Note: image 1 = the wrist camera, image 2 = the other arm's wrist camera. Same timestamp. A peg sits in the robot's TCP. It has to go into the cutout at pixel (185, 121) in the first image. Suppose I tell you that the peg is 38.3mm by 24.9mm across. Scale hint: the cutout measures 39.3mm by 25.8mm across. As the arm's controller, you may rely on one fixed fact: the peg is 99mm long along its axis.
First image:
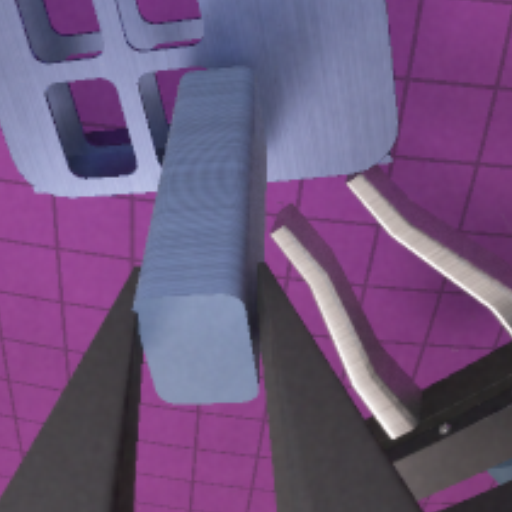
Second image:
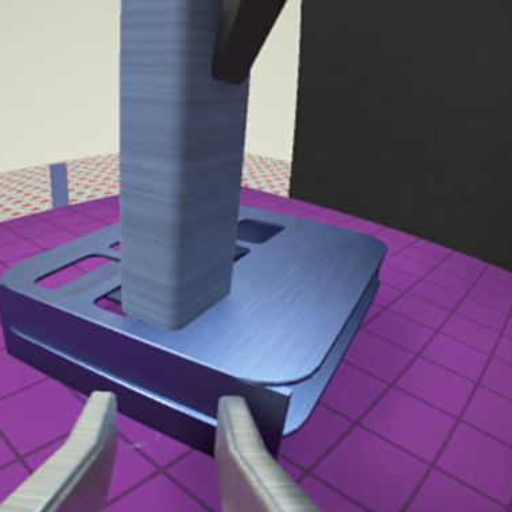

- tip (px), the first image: [224, 120]
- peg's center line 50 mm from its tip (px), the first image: [213, 218]
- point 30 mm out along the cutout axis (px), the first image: [169, 173]
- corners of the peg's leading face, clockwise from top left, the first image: [177, 72], [255, 65], [268, 164], [196, 170]
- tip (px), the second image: [178, 298]
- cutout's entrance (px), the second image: [148, 292]
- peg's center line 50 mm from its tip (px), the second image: [184, 158]
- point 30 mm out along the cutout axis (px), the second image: [147, 214]
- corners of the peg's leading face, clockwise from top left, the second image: [115, 308], [181, 269], [235, 289], [174, 334]
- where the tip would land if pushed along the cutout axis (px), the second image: [178, 302]
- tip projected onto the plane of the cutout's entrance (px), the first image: [224, 117]
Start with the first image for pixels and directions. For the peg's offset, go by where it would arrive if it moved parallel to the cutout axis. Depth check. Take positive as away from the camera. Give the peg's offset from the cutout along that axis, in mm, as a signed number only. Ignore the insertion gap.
-5
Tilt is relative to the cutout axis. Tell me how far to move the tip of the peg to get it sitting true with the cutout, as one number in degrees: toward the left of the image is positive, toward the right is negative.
-3°
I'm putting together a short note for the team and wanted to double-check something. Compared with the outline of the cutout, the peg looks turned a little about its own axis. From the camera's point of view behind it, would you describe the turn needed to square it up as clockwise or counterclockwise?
Counterclockwise
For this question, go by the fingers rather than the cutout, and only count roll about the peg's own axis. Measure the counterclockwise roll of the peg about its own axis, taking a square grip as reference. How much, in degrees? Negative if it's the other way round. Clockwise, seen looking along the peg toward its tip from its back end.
8
